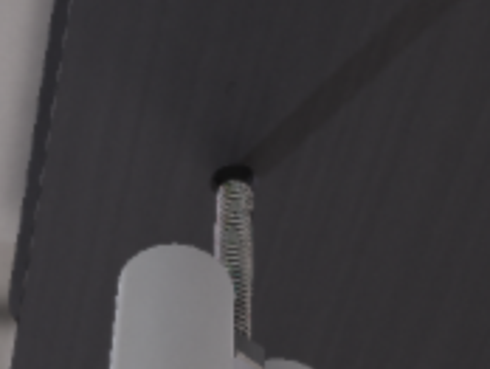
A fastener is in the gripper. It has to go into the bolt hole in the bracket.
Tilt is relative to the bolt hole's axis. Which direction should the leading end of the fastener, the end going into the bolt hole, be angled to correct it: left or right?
left
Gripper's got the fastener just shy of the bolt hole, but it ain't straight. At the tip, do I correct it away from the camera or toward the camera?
Toward
